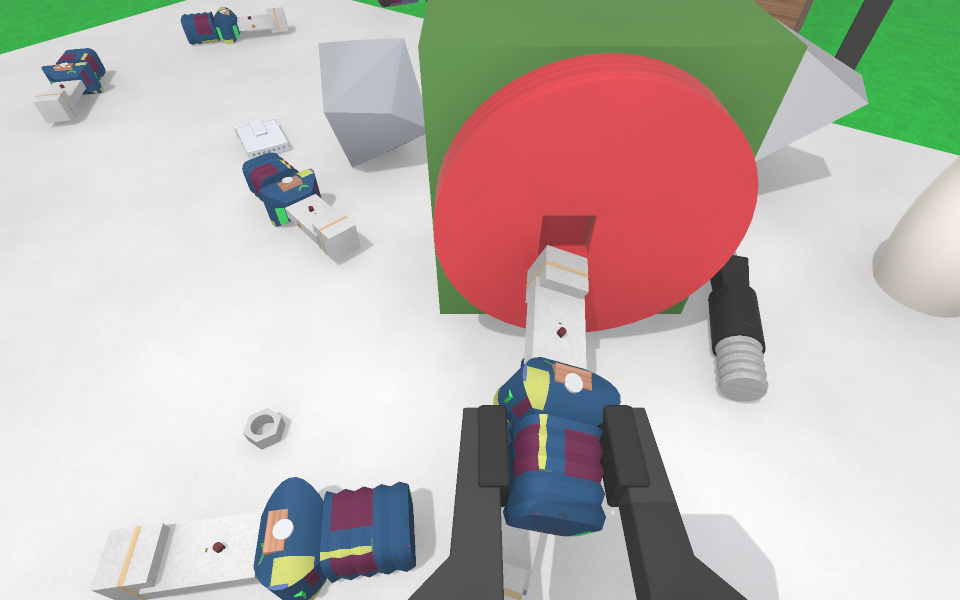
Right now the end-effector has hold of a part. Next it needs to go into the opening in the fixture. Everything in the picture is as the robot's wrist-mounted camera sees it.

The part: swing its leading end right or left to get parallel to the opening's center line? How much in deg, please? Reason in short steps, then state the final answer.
Leading end at (556, 263)
50 mm back along its center line: (554, 433)
If it were straight, that would be at (582, 422)
The difference has a component of 31.2 px left
At about 4.55 px/mm, that's 31.2 / 4.55 = 6.9 mm
Its tail end leans asin(6.9 / 50) = 8° that way, so its leading end points right
Final answer: left, 8°
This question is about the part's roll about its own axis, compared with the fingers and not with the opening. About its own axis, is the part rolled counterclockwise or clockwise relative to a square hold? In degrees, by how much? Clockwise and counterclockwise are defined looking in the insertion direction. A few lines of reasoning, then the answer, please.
Across its leading end, its midline runs from (537, 257) to (575, 269)
Square in the fingers, that would run from (535, 261) to (577, 265)
So it's rolled about 20° clockwise
Final answer: clockwise, 20°
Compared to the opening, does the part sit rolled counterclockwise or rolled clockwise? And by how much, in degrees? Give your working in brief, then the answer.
Across its leading end, its midline runs from (537, 257) to (575, 269)
Matched to the opening, that would run from (535, 262) to (577, 265)
So it's rolled about 20° clockwise
Final answer: clockwise, 20°
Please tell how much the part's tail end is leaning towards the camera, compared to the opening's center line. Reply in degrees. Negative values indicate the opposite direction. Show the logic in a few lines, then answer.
If it were straight, the part would be seen about 44° from end-on
It's seen about 50° from end-on
Its tail end leans 50 - 44 = 6° farther from the camera, so its leading end points closer to the camera
Final answer: -6
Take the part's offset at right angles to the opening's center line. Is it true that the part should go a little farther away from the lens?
No
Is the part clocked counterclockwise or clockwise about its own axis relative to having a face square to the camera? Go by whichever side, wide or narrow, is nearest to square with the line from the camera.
clockwise
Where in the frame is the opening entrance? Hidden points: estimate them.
(566, 236)
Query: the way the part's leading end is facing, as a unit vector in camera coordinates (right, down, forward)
[0.11, -0.81, 0.57]
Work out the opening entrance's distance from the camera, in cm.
13.7 cm
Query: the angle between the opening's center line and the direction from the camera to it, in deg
41°
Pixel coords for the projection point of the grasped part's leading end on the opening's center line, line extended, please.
(566, 239)
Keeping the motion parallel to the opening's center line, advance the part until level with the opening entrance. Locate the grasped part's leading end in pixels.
(556, 260)
